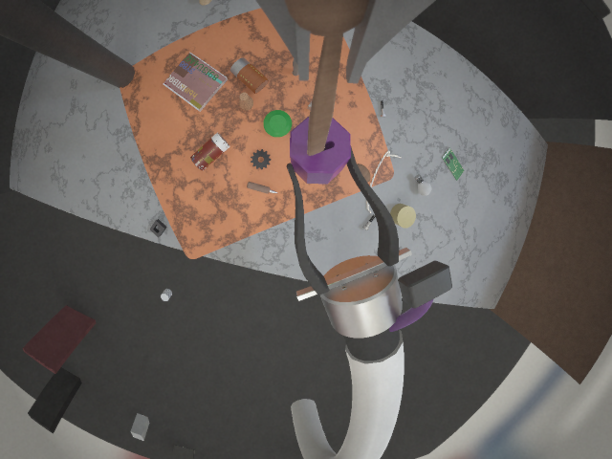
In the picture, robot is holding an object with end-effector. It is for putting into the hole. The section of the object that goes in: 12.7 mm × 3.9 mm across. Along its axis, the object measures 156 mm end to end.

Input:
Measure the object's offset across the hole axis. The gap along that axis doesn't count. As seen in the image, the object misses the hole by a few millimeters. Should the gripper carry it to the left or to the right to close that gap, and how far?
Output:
To the right, 6.1 mm

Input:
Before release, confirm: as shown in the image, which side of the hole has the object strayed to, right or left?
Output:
Left

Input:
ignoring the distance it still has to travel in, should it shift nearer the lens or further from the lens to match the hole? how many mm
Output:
further from the lens, 7.3 mm

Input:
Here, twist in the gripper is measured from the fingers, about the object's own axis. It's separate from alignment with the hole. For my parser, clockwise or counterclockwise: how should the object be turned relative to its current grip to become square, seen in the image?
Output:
clockwise

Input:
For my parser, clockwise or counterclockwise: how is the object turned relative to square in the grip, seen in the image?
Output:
counterclockwise
